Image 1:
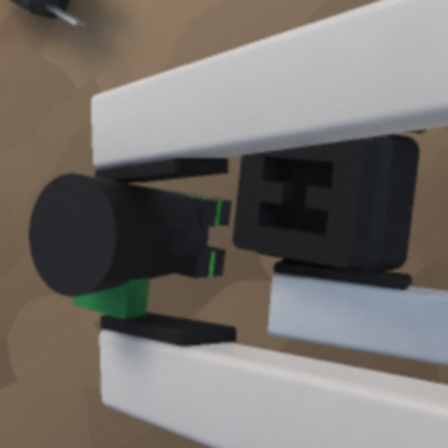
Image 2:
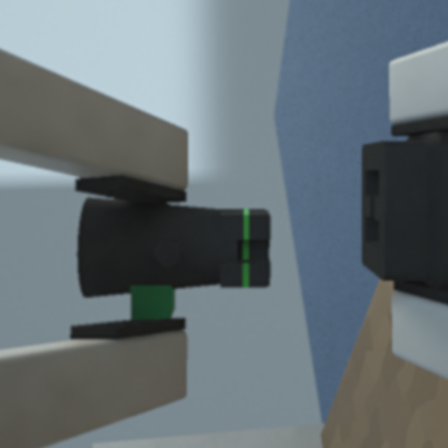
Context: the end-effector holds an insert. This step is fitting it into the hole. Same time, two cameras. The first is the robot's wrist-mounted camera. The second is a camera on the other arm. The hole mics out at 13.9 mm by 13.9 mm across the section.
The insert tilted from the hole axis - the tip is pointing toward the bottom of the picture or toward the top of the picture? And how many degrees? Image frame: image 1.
0°
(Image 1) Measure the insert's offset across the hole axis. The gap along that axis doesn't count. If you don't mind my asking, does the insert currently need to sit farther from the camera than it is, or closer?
closer
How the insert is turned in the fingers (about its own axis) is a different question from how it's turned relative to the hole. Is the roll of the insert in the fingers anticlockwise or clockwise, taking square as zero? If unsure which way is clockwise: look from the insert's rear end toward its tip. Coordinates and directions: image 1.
Clockwise
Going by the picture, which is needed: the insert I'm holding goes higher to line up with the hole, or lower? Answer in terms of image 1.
higher
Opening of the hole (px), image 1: [294, 195]
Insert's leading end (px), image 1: [196, 231]
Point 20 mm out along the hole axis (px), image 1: [238, 193]
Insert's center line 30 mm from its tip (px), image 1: [89, 234]
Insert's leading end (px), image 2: [269, 246]
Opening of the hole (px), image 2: [372, 207]
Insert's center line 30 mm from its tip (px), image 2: [112, 247]
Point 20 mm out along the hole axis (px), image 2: [263, 207]
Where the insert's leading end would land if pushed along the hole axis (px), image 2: [364, 245]
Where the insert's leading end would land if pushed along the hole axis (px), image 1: [249, 230]
